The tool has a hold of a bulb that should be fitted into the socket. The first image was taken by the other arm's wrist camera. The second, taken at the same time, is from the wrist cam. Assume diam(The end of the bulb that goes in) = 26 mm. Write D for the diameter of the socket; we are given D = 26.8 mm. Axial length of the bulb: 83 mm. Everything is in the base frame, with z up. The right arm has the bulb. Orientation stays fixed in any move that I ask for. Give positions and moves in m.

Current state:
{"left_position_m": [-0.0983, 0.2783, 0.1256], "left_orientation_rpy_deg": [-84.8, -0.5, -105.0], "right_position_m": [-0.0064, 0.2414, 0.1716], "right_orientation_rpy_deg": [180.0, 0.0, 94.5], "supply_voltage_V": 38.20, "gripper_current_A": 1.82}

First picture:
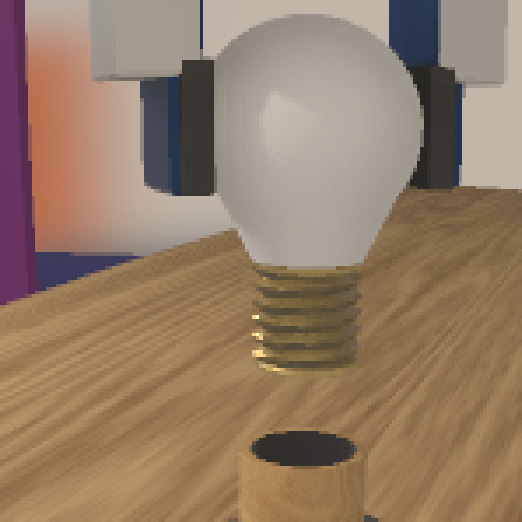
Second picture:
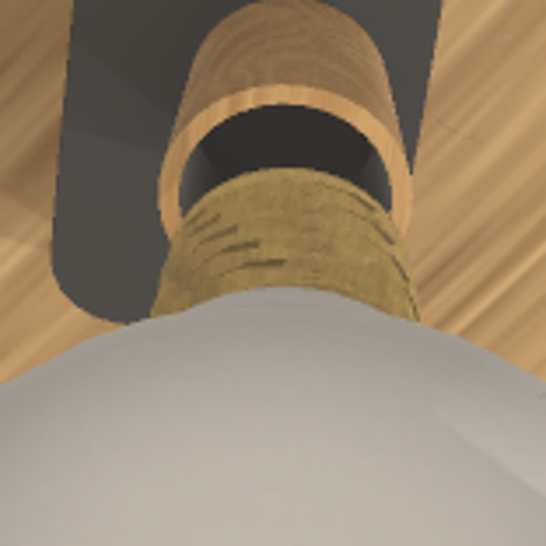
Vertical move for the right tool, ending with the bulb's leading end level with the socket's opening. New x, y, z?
[-0.0064, 0.2414, 0.1495]
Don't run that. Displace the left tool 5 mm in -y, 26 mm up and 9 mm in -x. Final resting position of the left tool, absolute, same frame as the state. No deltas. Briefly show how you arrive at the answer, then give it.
Now at [-0.0983, 0.2783, 0.1256]
Move by [-0.0090, -0.0050, 0.0260]
x: -0.0983 - 0.0090 = -0.1073
y: 0.2783 - 0.0050 = 0.2733
z: 0.1256 + 0.0260 = 0.1516
Answer: [-0.1073, 0.2733, 0.1516]
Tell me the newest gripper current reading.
1.82 A
